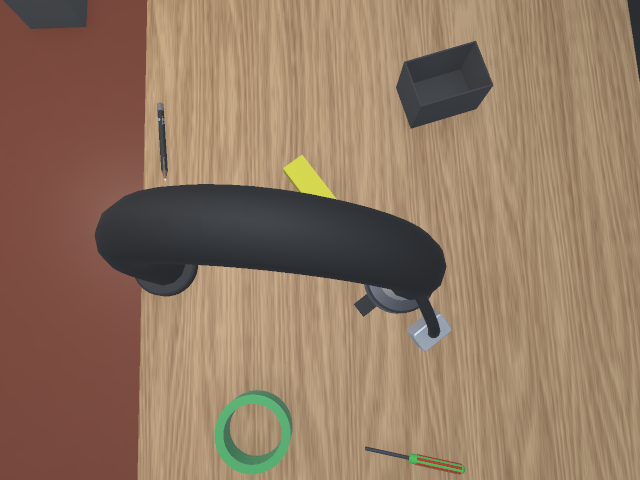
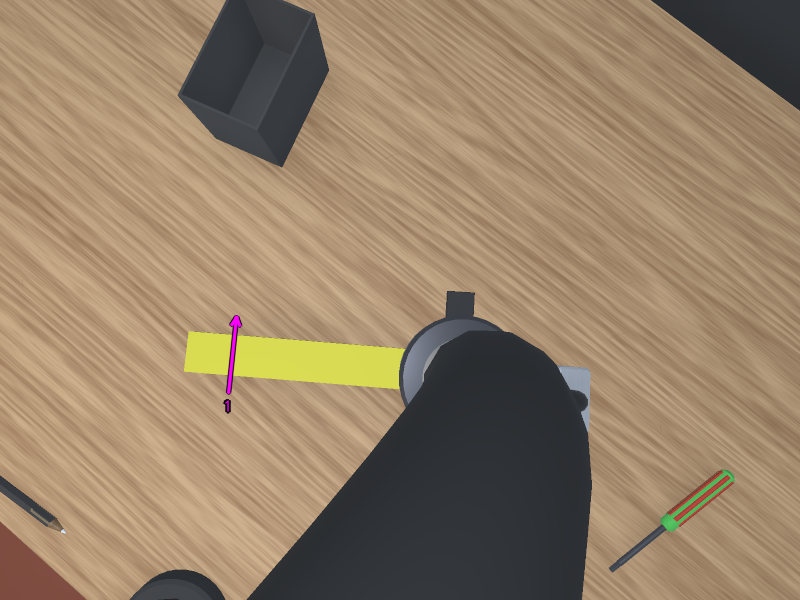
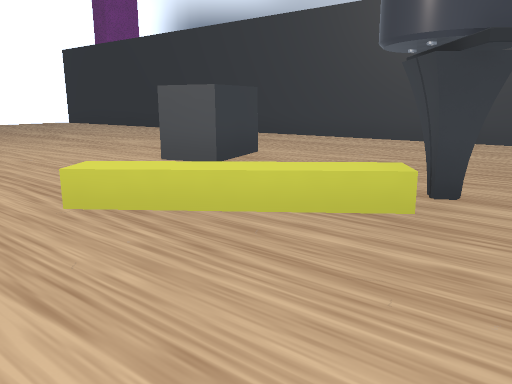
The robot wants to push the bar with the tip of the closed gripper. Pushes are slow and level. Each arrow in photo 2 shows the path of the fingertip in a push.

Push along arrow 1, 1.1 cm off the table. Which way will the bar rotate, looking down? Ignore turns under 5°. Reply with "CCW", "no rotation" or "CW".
CW
